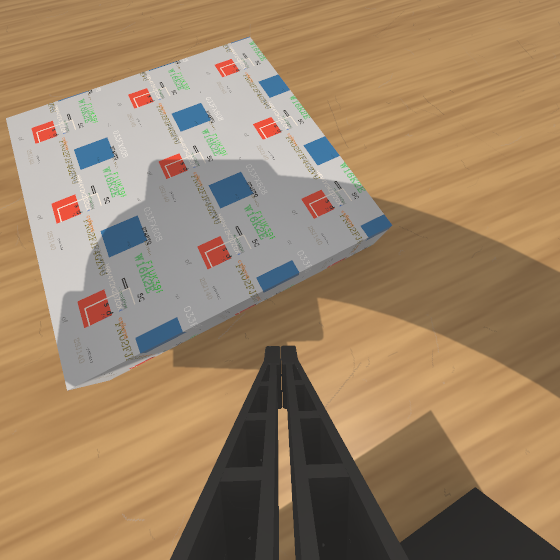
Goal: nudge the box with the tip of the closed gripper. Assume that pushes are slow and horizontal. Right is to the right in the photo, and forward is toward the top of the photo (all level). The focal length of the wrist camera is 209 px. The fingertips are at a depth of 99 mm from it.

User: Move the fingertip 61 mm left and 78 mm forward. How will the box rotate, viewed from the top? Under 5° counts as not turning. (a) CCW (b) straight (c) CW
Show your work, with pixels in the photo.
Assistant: The push goes from (281, 365) to (174, 220).
In the photo, it goes mostly up.
The center of mass is at (190, 181).
The push's line passes left of the center of mass.
Pushing up, left of the center of mass, turns it clockwise.
Answer: c

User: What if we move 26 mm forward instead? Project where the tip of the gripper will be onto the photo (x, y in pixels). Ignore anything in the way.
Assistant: (281, 310)
